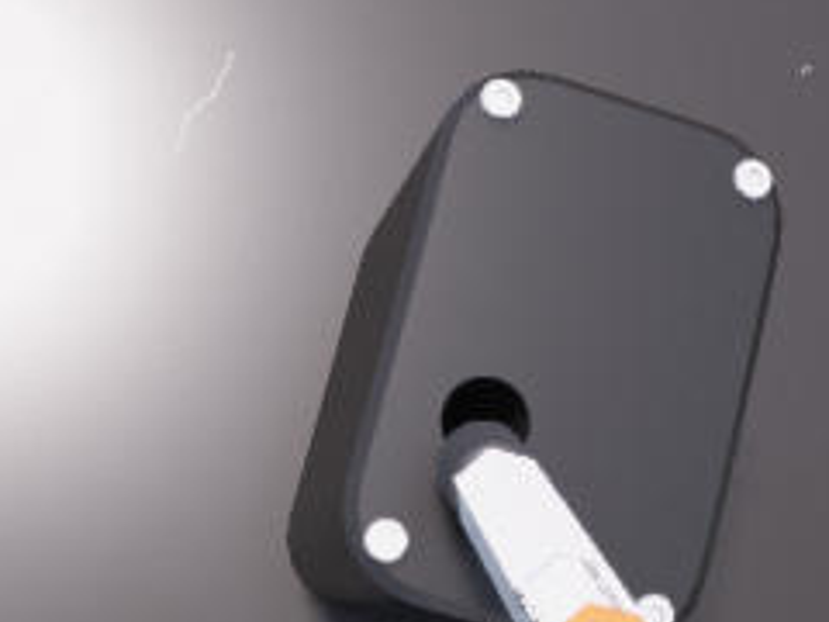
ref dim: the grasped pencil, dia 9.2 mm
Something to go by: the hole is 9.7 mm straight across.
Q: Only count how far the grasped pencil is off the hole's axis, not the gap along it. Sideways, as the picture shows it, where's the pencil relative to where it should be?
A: Too far left

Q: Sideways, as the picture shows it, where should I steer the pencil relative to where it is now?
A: Further right

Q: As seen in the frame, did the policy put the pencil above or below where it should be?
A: Below

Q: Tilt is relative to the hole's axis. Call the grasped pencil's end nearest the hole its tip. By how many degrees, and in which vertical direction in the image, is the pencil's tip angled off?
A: 25° up
